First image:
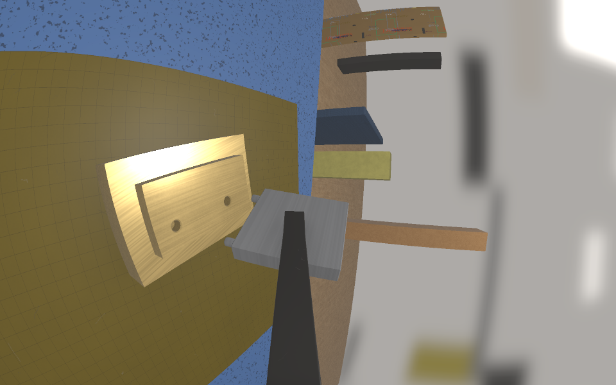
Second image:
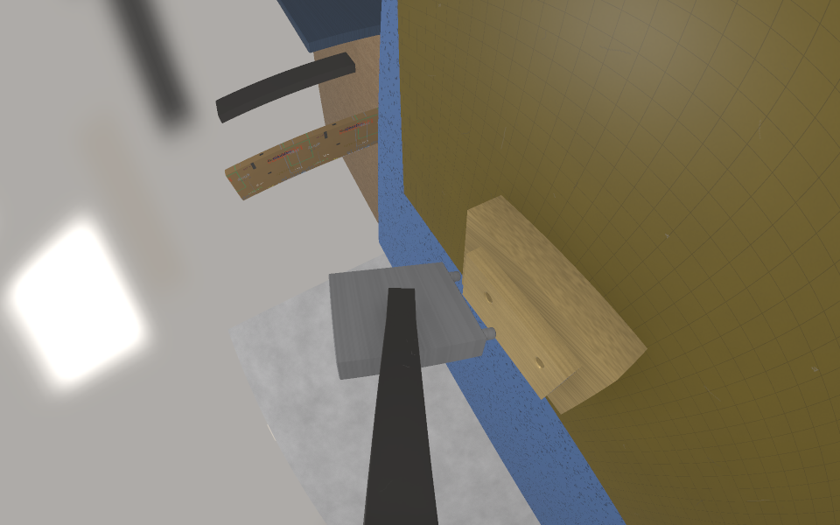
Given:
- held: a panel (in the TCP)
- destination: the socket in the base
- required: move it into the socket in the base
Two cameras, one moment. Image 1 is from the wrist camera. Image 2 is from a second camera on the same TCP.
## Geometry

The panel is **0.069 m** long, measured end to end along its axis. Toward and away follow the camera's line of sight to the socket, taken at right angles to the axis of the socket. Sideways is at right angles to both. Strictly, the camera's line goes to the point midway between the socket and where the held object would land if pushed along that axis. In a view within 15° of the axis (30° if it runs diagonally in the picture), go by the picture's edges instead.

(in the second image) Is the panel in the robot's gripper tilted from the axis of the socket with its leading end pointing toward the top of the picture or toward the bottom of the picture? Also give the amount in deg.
Down, 19°
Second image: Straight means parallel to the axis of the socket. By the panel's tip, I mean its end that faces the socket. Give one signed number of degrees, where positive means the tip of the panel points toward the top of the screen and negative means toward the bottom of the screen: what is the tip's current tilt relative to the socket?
-19
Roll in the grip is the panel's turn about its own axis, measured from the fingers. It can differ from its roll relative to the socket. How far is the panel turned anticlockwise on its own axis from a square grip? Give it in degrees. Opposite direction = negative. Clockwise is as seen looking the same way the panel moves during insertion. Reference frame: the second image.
+1
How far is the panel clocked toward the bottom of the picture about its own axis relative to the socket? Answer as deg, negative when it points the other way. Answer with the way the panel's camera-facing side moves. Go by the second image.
-16
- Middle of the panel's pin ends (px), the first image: (240, 217)
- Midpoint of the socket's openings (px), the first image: (204, 212)
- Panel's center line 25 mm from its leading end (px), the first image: (275, 225)
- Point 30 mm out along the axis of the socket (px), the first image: (238, 218)
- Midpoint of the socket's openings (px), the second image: (513, 329)
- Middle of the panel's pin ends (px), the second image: (475, 301)
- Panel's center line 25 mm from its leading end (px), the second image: (426, 309)
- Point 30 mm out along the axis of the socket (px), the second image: (463, 359)
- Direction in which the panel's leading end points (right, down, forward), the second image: [0.96, -0.10, 0.25]
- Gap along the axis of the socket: 11.2 mm
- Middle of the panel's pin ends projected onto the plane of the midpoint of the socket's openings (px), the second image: (493, 291)
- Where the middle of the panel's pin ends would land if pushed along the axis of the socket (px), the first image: (228, 215)
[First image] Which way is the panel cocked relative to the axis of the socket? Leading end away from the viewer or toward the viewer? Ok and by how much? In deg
Toward, 19°
